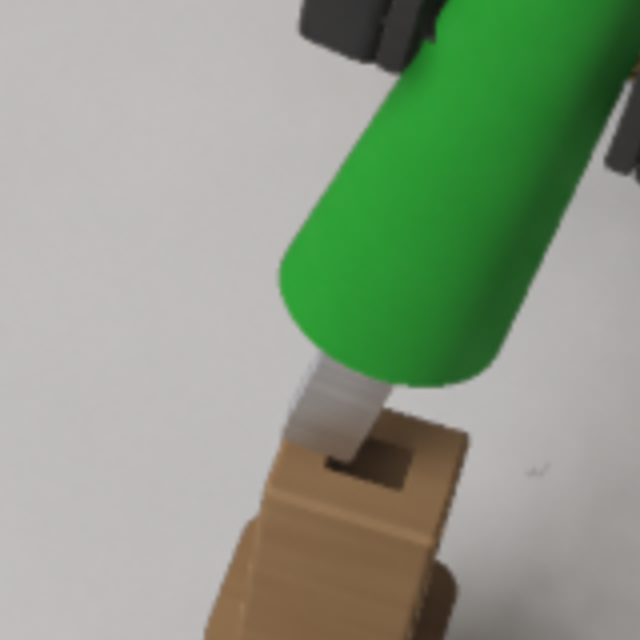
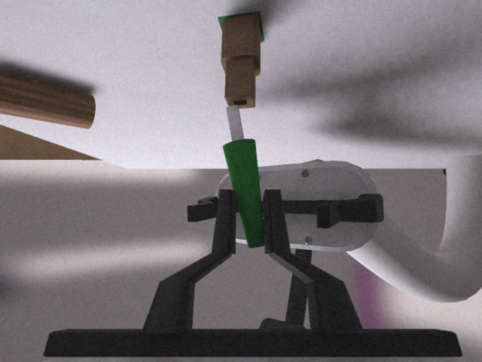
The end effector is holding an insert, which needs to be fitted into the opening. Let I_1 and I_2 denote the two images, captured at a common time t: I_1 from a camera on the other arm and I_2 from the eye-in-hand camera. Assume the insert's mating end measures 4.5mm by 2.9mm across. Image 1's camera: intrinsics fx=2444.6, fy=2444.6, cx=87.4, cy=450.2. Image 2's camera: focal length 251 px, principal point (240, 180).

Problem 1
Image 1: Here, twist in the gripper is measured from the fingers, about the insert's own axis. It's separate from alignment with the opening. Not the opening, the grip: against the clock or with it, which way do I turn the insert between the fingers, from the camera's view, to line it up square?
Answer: with

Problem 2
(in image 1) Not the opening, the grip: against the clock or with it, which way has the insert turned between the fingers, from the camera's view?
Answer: against

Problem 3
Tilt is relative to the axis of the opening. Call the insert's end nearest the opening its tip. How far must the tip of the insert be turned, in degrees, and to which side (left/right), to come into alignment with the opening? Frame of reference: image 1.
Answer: 9 degrees, right

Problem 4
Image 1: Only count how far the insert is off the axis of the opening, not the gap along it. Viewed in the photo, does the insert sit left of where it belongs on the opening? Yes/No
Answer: Yes

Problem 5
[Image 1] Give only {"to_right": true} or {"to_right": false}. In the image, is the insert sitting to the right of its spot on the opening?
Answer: {"to_right": false}

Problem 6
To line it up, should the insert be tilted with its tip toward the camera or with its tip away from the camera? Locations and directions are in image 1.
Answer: Tilt it 8° with its tip toward the camera.
